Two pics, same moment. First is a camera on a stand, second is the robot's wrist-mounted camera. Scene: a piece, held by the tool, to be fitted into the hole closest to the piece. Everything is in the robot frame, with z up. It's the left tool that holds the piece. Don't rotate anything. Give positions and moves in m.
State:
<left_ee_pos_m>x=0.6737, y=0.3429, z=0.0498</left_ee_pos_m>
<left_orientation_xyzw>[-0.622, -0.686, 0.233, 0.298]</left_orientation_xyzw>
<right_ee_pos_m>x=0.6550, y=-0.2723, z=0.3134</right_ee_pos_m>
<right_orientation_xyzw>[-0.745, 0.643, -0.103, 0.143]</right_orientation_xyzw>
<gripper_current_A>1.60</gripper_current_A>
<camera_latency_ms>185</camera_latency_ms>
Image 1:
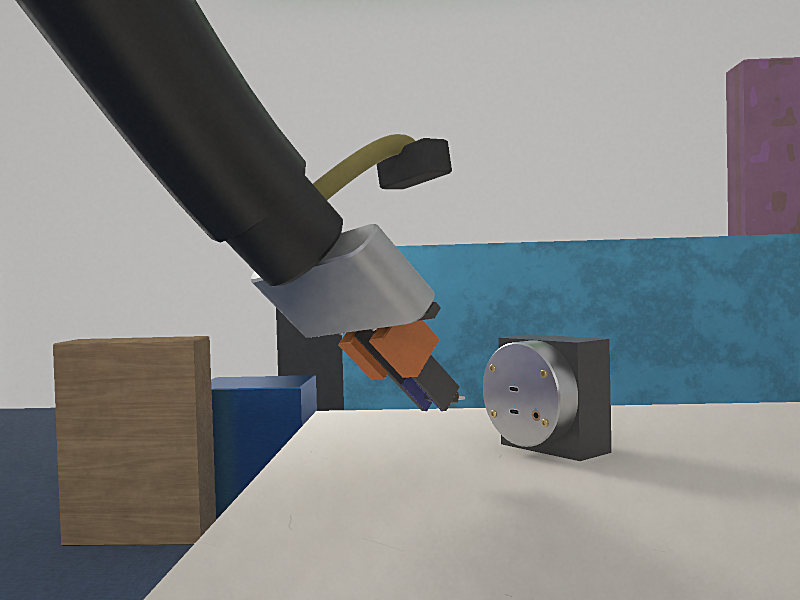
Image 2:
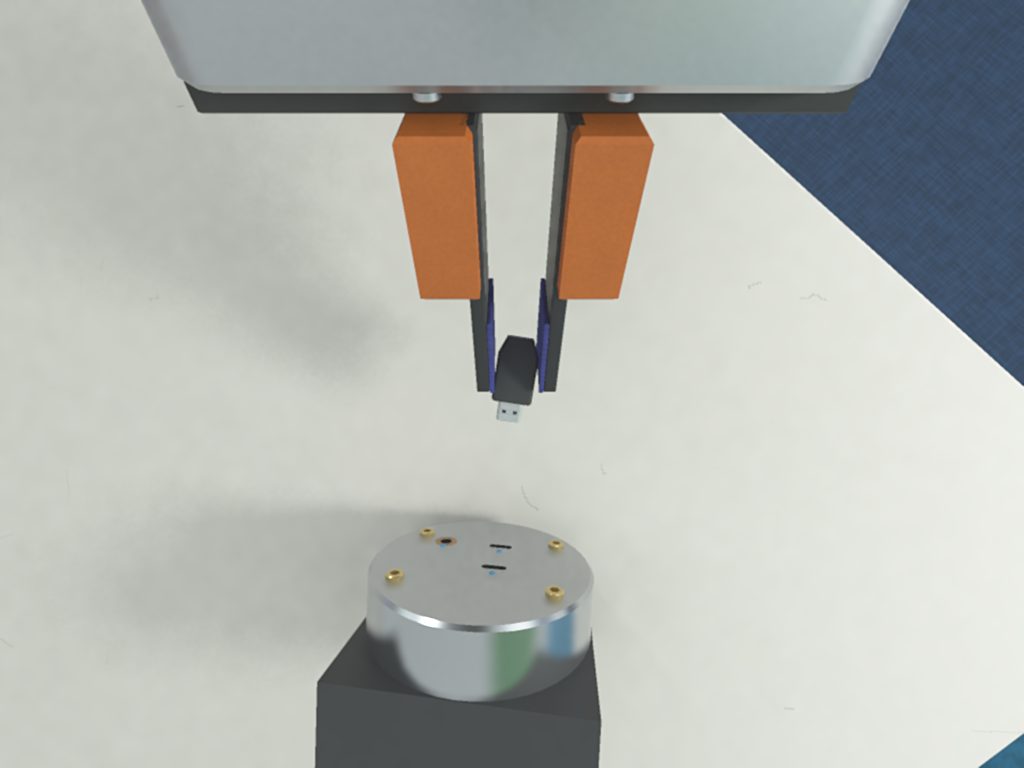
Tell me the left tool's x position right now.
0.6737
